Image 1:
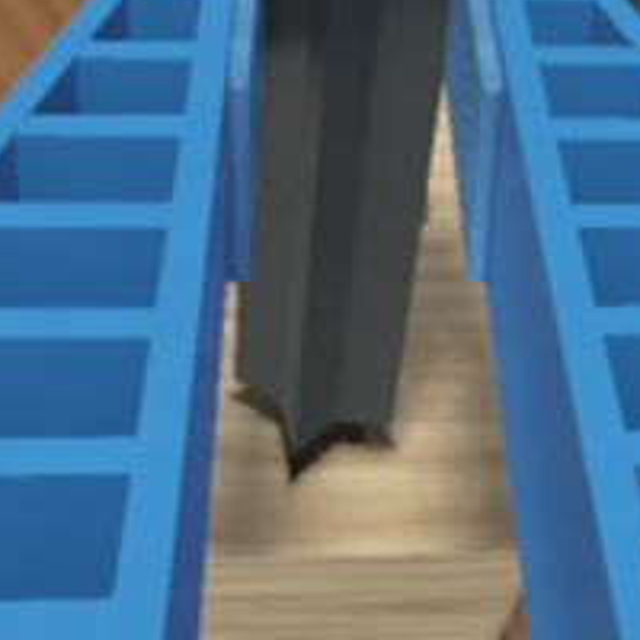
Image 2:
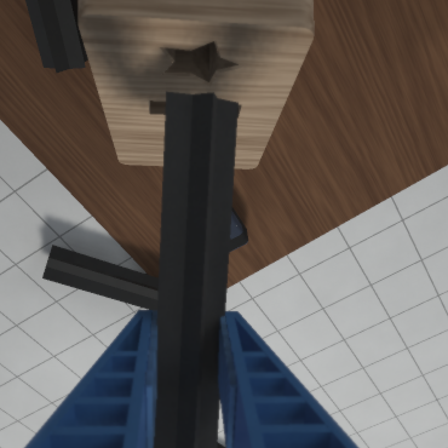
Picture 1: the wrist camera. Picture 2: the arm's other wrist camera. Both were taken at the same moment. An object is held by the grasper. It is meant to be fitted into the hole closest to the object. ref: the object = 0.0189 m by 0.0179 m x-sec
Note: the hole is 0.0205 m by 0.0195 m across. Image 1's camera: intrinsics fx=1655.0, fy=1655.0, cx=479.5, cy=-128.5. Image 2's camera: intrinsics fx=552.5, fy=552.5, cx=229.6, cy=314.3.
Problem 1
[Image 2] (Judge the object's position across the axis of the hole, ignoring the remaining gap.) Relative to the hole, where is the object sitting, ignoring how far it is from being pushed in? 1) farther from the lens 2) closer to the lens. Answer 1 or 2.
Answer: 2

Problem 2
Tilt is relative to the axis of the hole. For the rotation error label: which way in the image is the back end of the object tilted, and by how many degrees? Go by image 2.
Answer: Left, 3°

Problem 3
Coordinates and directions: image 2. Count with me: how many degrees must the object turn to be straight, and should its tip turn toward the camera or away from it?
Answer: 14 degrees, away from the camera.

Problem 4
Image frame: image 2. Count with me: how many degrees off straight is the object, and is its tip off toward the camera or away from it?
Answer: 14 degrees, toward the camera.

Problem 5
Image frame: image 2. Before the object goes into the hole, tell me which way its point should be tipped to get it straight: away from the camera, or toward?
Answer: Away
